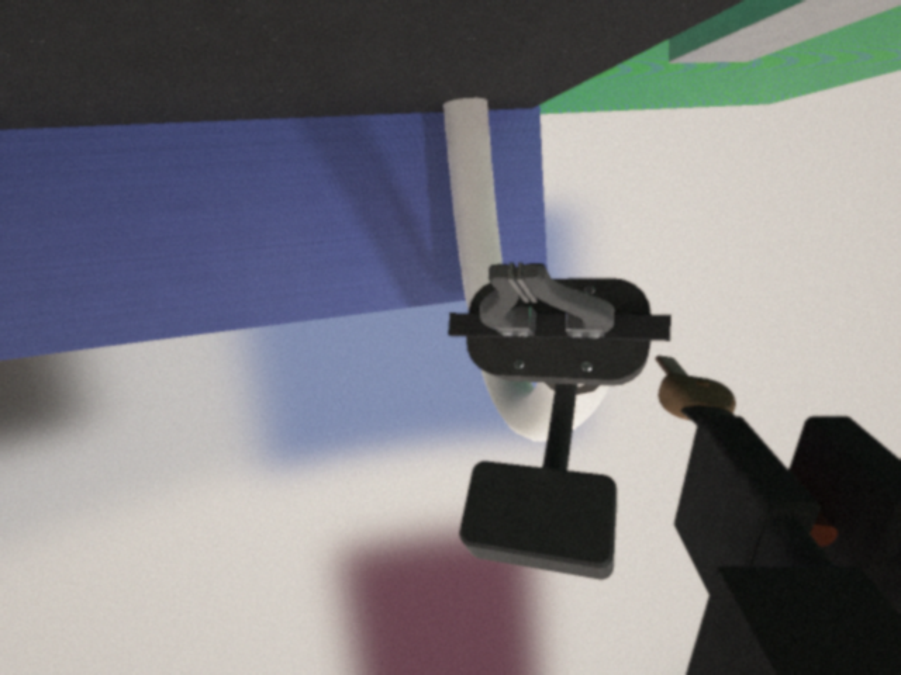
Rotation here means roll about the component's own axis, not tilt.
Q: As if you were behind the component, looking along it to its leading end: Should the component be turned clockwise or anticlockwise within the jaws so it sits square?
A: anticlockwise
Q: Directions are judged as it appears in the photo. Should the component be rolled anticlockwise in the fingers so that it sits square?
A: yes
